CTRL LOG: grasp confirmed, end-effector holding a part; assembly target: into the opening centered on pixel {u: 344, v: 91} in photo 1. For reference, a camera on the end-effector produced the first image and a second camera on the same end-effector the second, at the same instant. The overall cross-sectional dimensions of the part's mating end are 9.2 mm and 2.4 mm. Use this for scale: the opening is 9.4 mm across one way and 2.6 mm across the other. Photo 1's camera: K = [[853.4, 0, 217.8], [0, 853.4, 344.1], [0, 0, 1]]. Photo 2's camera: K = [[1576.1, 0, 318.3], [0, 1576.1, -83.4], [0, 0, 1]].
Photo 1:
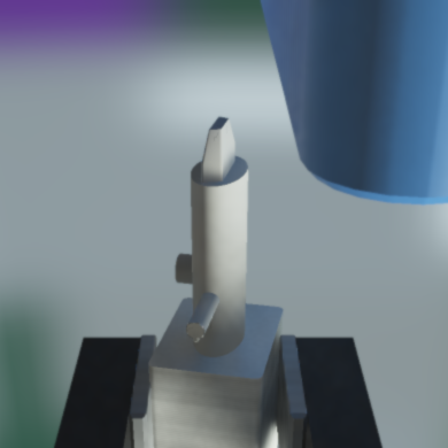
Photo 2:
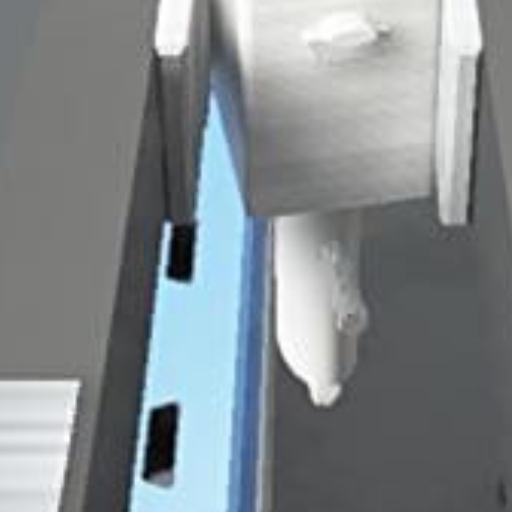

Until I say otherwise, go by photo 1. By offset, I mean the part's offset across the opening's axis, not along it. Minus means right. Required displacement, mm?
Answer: -14.0 mm

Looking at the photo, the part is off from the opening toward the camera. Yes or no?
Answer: No
